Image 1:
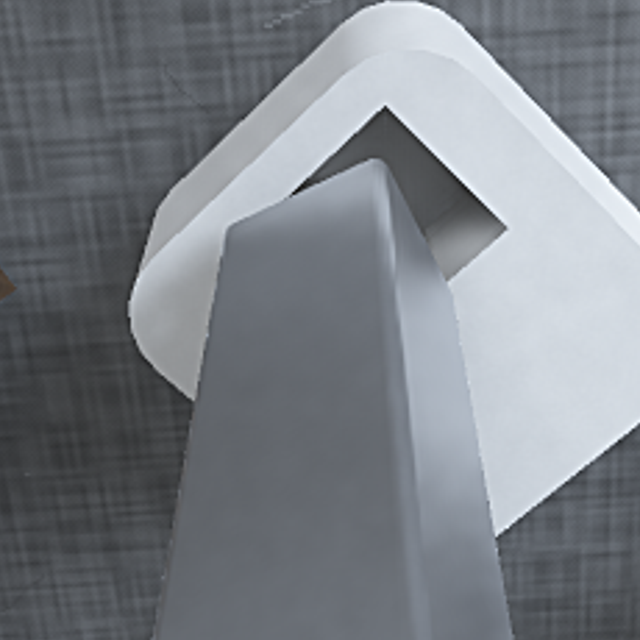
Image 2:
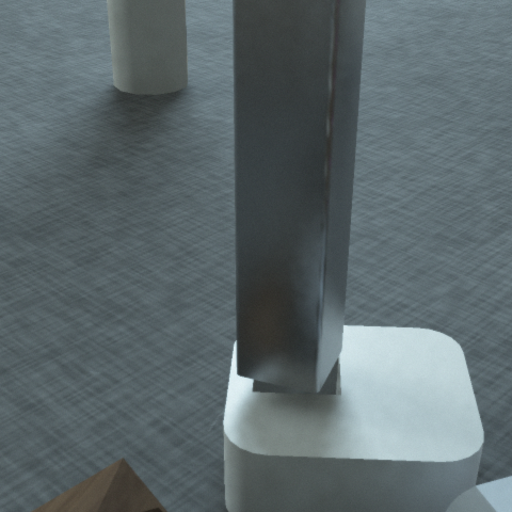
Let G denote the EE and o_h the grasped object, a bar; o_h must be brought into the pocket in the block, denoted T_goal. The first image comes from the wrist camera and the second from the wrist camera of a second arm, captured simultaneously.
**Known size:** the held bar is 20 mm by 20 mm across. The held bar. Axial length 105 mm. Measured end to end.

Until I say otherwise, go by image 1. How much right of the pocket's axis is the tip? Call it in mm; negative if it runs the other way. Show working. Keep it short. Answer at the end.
Tip at (339, 266), pocket at (382, 227)
Gap along the axis ≈ 5.6 mm
Pushed straight in, it lands at (339, 247)
Its miss has a component of 43.7 px left
Scale that way ≈ 8.61 px/mm
Offset = 43.7 / 8.61 = 5.1 mm
=> -5.1
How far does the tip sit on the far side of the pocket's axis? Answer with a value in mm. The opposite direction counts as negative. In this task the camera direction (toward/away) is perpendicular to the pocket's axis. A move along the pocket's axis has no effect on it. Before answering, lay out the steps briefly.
Image 1: tip at (339, 266), pocket at (382, 227)
Image 2: tip at (290, 360), pocket at (297, 367)
Let g be the gap along the axis, d the offset away from image 1's camera, and s the offset to the right in image 1
s ≈ -5.1 mm
In image 1 it looks 4.0 mm out along the axis: 0.38 g + 0.92 d + 0.04 s = 4.0
In image 2 it looks 1.5 mm out along the axis: 0.82 g - 0.38 d + 0.43 s = 1.5
Solving: g = 5.6 mm, d = 2.3 mm
=> 2.3
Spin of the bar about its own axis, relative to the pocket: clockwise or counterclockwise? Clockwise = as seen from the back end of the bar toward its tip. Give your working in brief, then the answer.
Across its tip, its midline runs from (261, 302) to (420, 230)
Matched to the pocket, that would run from (278, 322) to (404, 208)
So it's rolled about 18° clockwise
=> clockwise
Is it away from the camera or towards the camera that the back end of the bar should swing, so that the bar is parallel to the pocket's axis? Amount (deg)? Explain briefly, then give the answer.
Tip at (339, 266)
50 mm back along its center line: (342, 512)
If it were straight, that would be at (342, 512)
The difference has a component of 0.0 px away from the camera
At about 10.28 px/mm, that's 0.0 / 10.28 = 0.0 mm
Its back end leans asin(0.0 / 50) = 0° that way
=> 0°
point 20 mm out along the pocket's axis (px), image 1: (388, 300)
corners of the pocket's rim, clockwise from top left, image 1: (255, 226), (385, 104), (509, 228), (380, 340)
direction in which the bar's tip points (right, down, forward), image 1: [-0.02, -0.44, 0.90]
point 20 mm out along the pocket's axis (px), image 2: (299, 296)
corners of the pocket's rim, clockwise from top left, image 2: (256, 342), (339, 345), (341, 395), (252, 391)
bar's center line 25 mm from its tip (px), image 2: (293, 267)
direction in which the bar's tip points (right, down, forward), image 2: [-0.01, 0.84, 0.54]
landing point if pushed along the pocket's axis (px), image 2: (289, 380)
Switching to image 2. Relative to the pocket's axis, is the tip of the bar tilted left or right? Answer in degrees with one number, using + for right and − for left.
0
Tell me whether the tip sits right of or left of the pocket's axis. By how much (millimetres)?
1.7 mm left
